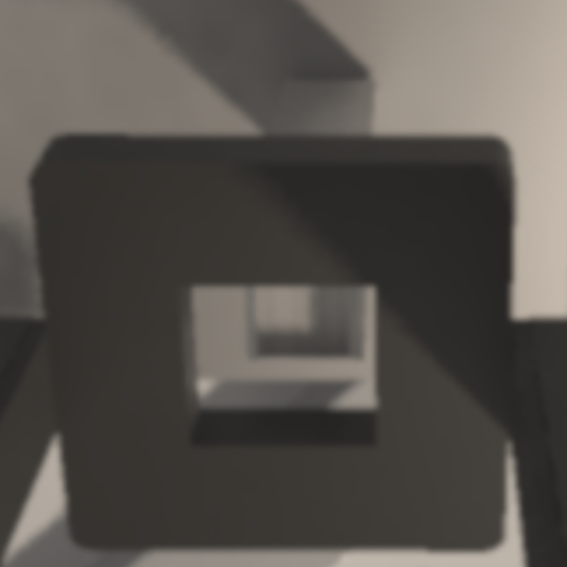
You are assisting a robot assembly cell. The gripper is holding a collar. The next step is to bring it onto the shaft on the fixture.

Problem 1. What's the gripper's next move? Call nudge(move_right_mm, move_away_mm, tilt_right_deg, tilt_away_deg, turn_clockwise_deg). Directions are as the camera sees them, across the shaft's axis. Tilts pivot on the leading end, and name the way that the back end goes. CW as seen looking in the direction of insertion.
nudge(1.5, 0.2, 0, 0, 0)
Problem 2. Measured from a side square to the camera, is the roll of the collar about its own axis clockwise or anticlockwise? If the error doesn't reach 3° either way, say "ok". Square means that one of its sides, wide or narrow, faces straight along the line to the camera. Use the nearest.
anticlockwise
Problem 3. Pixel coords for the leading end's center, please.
(285, 332)
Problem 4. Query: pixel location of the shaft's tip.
(303, 318)
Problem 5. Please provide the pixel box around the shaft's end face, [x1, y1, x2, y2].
[254, 277, 350, 357]
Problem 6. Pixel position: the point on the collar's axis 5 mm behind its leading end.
(280, 362)
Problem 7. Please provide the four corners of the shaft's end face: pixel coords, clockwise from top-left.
(254, 277), (349, 277), (350, 357), (258, 357)
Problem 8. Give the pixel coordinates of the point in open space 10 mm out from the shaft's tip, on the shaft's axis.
(294, 378)
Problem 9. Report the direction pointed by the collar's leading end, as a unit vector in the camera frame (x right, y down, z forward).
[0.01, -0.36, 0.93]
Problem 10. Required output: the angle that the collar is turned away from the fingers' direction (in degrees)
4°
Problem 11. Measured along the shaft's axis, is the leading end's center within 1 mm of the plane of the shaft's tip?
no
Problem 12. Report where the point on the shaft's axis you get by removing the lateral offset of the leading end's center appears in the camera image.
(300, 336)
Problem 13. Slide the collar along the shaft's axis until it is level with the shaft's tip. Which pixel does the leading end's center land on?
(288, 314)
